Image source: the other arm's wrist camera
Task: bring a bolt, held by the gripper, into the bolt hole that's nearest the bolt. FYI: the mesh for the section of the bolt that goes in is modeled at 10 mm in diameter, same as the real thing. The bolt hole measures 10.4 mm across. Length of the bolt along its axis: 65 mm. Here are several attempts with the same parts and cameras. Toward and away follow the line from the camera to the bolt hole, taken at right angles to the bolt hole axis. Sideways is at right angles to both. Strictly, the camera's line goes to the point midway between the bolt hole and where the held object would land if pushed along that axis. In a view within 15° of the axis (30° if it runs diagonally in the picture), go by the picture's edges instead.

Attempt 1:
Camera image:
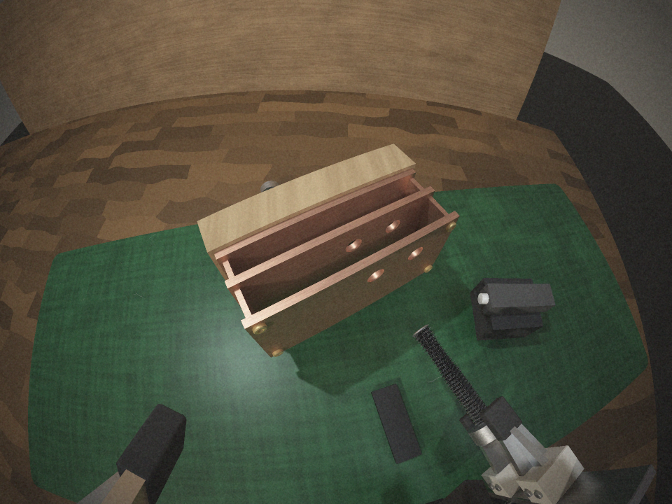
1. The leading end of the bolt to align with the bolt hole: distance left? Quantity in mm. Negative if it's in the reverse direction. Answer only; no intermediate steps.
2.0

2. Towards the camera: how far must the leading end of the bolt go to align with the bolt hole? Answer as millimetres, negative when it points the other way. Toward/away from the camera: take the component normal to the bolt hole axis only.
0.8

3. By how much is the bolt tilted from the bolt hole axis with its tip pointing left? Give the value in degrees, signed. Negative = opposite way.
0

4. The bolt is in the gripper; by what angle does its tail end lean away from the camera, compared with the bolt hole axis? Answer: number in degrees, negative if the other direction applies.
0
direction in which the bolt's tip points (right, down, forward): [-0.51, -0.73, 0.46]
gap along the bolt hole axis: 35.8 mm

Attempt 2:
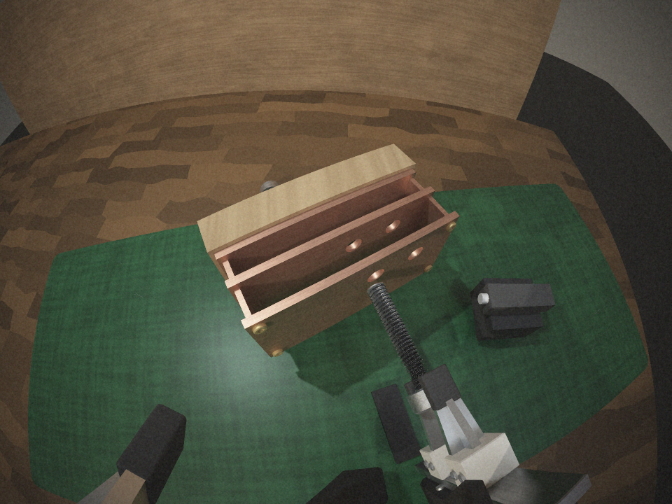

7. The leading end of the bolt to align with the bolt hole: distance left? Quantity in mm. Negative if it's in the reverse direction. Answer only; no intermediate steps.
-3.7

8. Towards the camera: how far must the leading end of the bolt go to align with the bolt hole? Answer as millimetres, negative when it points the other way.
-1.4

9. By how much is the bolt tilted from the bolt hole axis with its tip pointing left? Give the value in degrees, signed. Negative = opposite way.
-8

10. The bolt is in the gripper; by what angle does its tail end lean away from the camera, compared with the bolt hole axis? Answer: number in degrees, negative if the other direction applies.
-3
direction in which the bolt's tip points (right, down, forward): [-0.37, -0.78, 0.50]
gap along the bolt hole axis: 5.2 mm
